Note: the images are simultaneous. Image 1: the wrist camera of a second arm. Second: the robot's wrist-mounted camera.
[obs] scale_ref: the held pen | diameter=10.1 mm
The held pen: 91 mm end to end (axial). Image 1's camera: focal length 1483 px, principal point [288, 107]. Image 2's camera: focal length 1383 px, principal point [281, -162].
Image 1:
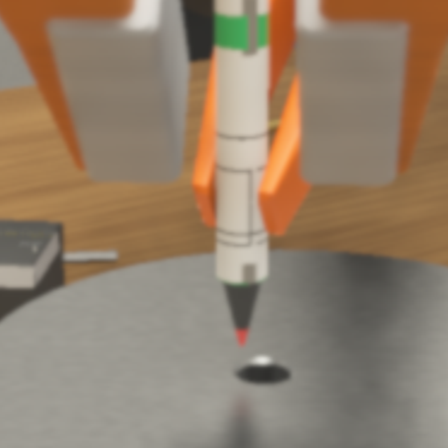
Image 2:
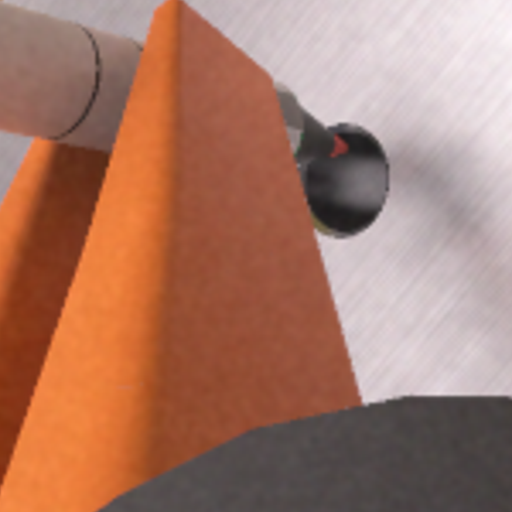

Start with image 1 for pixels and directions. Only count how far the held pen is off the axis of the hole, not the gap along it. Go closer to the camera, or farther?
Closer.

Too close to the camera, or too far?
Too far.

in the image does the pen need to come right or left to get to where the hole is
right

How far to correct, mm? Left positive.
-4.5 mm
